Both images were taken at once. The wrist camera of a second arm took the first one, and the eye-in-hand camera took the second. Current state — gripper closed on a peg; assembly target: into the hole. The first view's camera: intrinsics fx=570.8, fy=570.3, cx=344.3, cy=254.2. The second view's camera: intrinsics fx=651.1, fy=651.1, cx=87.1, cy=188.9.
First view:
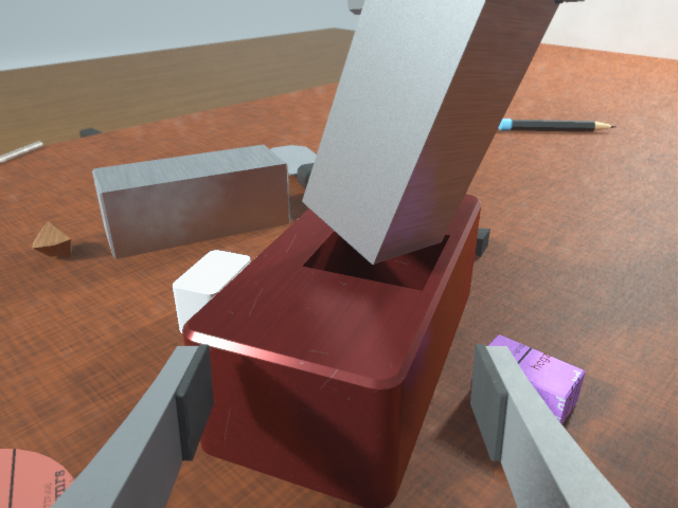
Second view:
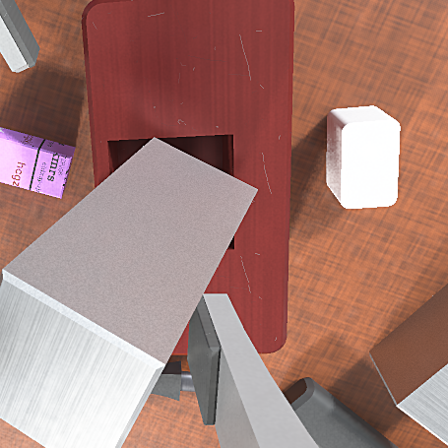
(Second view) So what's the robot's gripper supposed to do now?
Swing the peg's rear end 18° right, pivoting on its leading end. Turn it 25° counterclockwise, as seen from its rear end. Move the peg 3.2 mm left. Then push it straight in.
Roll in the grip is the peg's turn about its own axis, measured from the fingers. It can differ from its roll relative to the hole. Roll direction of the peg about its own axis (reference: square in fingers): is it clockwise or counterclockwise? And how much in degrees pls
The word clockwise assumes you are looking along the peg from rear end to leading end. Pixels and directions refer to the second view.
Clockwise, 20°
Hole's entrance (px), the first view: [379, 249]
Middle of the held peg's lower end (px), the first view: [372, 224]
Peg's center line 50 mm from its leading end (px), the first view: [433, 73]
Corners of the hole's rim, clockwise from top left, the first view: [346, 217], [450, 235], [422, 290], [301, 266]
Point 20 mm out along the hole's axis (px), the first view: [382, 191]
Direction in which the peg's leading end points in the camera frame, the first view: [-0.30, 0.78, 0.55]
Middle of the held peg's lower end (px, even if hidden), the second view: [183, 208]
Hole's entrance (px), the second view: [172, 196]
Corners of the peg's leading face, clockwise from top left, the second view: [157, 140], [253, 189], [209, 272], [121, 224]
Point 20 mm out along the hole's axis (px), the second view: [173, 220]
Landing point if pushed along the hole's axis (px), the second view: [182, 198]
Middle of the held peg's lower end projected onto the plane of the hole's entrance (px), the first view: [371, 246]
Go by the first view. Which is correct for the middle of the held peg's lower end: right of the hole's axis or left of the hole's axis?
Left
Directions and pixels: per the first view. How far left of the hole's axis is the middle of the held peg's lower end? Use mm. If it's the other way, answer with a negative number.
2.8
